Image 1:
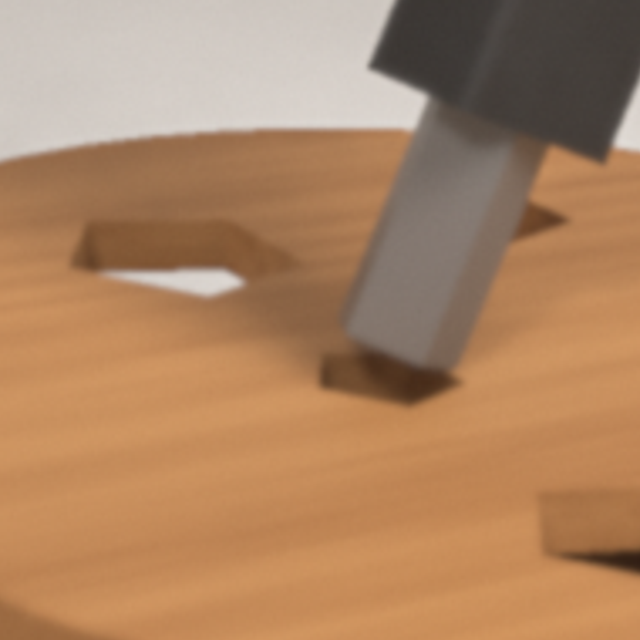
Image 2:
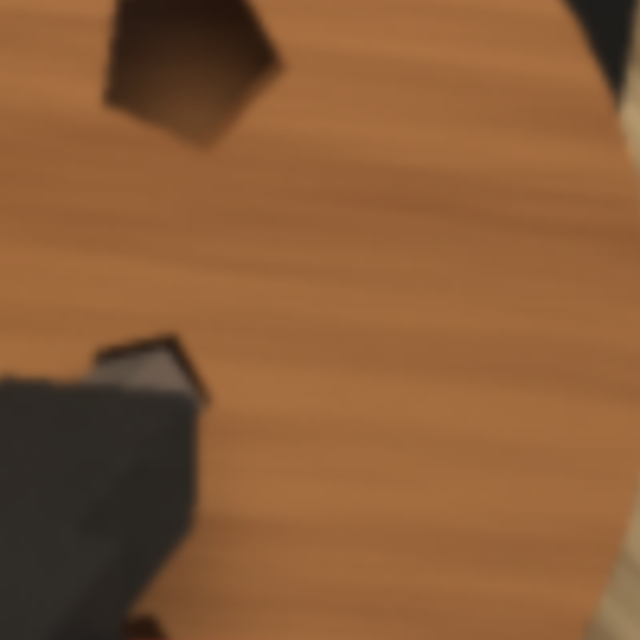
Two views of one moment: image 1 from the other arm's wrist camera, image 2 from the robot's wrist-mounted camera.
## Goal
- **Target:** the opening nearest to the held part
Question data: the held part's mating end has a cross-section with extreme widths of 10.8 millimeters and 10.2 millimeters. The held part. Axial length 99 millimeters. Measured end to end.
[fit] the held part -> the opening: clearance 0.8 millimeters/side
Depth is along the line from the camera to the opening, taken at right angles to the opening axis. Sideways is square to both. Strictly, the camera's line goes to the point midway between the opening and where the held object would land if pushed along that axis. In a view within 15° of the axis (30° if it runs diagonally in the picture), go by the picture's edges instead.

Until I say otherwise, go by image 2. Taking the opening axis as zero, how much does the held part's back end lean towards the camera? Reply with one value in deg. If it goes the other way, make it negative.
12
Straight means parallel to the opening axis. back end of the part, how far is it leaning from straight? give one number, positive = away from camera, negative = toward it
-12°
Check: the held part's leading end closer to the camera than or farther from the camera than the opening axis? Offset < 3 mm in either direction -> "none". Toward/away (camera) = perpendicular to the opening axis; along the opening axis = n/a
none
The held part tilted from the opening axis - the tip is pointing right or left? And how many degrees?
Right, 18°
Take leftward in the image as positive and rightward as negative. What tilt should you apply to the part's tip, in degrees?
18°
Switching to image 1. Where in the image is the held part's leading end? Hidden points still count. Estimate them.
x=392, y=348
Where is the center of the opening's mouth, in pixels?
x=386, y=376
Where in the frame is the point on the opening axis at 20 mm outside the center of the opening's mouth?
x=407, y=141
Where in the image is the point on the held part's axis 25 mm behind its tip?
x=510, y=62
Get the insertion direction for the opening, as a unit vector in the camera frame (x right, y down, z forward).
[-0.11, 0.94, 0.32]
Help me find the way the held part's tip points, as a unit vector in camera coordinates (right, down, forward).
[-0.38, 0.92, 0.06]
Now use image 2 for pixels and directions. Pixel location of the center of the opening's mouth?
x=145, y=394
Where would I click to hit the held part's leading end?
x=147, y=399
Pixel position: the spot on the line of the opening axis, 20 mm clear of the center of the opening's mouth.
x=178, y=458
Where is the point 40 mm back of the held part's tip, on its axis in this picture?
x=28, y=518
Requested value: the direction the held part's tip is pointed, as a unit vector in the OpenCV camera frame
[0.37, -0.15, 0.92]
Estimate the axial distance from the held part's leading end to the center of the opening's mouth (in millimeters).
3 mm
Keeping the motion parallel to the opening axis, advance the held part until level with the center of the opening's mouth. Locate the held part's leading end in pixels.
x=143, y=392
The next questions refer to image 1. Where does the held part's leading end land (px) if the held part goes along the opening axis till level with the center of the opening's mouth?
x=389, y=376
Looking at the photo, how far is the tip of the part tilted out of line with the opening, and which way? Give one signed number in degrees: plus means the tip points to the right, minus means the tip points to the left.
-17°
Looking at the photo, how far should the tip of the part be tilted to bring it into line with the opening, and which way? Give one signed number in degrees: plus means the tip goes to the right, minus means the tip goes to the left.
17°
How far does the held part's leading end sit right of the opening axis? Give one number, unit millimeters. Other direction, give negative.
0
